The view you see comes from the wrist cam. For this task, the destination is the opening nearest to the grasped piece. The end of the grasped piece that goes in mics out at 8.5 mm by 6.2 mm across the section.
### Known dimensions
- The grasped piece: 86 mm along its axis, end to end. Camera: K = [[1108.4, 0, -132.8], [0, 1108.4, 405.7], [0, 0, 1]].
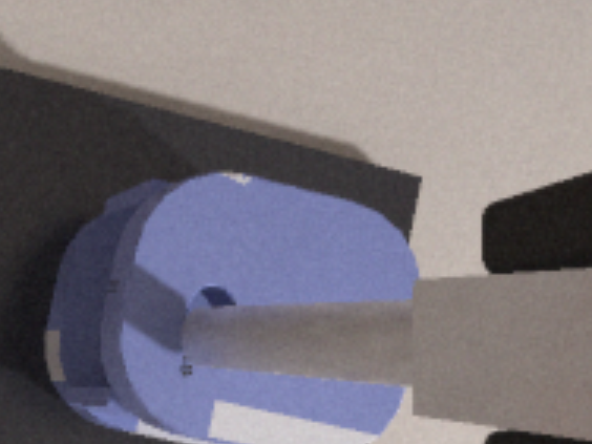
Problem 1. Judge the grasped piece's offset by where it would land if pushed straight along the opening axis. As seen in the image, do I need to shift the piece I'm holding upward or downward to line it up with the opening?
upward

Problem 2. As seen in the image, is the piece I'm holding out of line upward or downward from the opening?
downward

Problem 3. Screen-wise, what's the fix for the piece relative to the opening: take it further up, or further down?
Take it further up on the screen.

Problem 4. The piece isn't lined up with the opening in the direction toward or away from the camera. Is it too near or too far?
Too near

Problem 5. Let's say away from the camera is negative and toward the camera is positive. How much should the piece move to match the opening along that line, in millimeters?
-2.8 mm

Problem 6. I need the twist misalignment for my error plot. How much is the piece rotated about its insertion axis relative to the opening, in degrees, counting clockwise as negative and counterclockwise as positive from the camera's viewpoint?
14°

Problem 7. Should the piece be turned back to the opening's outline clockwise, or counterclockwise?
clockwise

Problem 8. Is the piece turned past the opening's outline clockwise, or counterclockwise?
counterclockwise

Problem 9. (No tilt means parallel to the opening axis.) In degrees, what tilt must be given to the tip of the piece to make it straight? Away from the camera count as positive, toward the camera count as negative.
-3°

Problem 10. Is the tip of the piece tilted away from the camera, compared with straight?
Yes

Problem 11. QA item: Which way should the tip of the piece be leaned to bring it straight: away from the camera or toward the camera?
The tip should be leaned 3° toward the camera.

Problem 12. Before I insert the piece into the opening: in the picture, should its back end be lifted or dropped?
Lifted
